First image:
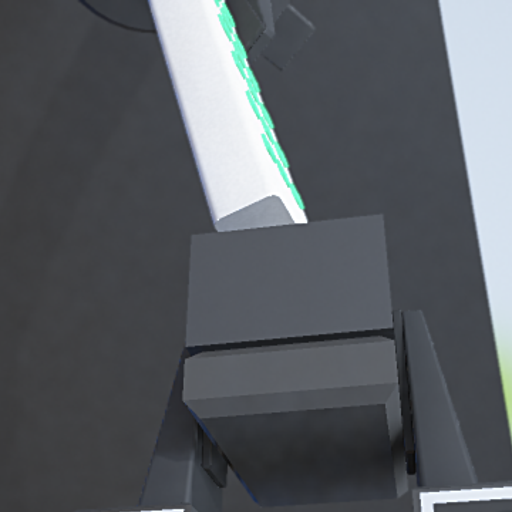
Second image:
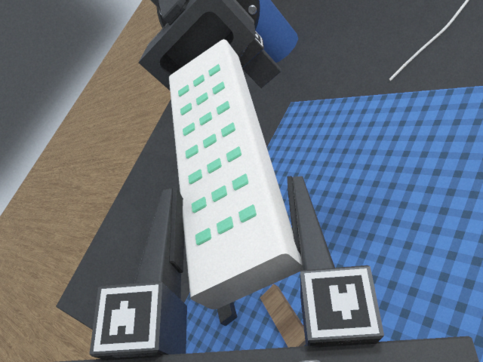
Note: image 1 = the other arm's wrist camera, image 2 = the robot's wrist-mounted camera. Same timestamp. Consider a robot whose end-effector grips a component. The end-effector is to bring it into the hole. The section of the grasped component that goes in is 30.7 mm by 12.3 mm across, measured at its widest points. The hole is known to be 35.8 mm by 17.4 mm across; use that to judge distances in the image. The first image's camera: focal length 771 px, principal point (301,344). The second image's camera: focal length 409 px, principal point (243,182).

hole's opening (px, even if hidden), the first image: (308,305)
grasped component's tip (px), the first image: (275,254)
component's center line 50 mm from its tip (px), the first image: (215,77)
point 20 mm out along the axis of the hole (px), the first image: (305,213)
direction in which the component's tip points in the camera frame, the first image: [0.28, 0.82, -0.50]
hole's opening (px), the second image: (196,50)
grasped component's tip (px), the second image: (203,68)
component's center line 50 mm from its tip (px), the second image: (219,145)
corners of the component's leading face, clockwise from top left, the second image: (167,77), (224,38), (240,58), (184,95)
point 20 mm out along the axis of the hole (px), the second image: (191,66)
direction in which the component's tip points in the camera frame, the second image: [-0.17, -0.74, 0.65]
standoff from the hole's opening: 11.3 mm
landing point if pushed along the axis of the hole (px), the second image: (205,58)
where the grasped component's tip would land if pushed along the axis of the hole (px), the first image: (276,307)
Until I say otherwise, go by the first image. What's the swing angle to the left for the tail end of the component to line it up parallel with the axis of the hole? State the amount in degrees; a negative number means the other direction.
-15
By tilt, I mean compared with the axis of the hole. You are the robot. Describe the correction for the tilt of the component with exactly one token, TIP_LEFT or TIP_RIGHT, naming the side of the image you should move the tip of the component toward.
TIP_LEFT
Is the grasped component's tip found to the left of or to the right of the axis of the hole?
left
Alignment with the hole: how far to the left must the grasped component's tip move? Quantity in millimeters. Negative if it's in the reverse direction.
-5.6
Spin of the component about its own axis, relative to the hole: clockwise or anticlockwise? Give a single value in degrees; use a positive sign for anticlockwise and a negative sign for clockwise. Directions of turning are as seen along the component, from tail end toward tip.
-10
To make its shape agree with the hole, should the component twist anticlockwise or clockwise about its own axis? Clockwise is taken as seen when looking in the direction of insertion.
anticlockwise
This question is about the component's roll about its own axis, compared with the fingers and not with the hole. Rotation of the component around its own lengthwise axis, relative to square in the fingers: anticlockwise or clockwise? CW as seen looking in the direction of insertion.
anticlockwise
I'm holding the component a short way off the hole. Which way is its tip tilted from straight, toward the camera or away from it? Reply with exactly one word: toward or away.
toward
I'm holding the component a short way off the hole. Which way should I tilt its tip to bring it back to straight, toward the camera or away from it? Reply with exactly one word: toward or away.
away
